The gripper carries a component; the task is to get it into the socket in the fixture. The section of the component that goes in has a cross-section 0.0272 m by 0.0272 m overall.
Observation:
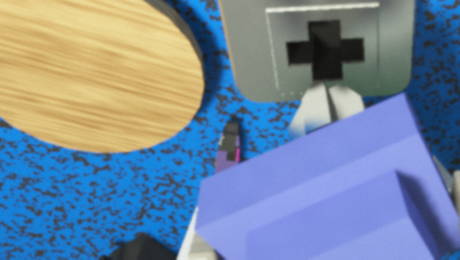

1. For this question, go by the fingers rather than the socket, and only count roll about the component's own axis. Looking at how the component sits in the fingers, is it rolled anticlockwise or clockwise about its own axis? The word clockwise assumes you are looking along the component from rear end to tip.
Anticlockwise

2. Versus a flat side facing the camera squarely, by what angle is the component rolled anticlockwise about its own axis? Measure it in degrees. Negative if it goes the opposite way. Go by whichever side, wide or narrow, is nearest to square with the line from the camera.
16

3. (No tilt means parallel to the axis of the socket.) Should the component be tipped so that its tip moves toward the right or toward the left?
Its tip should move toward the right.

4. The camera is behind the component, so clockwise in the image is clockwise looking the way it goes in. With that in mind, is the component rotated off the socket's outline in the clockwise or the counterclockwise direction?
It's rotated off in the counterclockwise direction.

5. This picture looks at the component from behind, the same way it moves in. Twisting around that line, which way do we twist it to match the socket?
Clockwise.

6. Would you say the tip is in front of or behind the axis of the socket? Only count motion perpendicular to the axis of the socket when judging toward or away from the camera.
Behind
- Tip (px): (325, 95)
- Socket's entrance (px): (325, 52)
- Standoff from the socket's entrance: 20 mm
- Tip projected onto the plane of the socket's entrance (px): (325, 61)
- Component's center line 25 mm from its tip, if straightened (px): (324, 151)
